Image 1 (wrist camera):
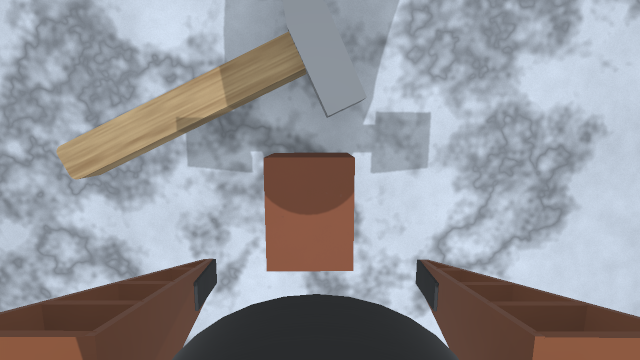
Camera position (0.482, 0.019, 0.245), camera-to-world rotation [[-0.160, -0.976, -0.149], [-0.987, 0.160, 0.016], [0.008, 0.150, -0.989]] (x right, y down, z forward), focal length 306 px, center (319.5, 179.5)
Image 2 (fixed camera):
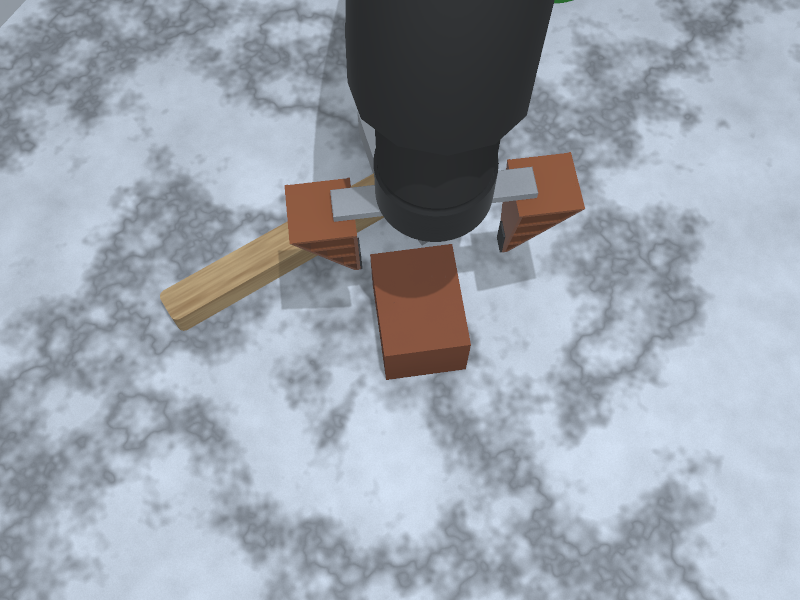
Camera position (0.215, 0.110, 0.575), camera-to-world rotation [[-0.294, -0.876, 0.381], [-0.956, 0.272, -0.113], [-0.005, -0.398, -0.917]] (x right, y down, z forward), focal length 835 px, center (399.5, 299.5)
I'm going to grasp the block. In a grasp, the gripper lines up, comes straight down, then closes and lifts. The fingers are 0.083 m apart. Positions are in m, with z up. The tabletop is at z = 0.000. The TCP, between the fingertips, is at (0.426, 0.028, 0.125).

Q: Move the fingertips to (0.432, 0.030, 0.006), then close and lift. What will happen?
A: It's held firmly, and lifts cleanly.

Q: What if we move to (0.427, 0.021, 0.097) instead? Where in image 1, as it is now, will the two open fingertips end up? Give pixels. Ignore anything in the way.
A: (249, 241) and (413, 242)

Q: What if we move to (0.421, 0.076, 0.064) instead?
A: (173, 246) and (308, 246)

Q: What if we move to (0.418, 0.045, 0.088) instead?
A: (212, 259) and (366, 260)

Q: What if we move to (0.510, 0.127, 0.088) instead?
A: (11, 111) and (179, 112)

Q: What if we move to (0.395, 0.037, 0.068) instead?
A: (243, 277) and (378, 278)

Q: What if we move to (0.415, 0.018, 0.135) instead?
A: (240, 303) and (453, 303)

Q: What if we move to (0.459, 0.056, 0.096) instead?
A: (166, 190) and (334, 191)
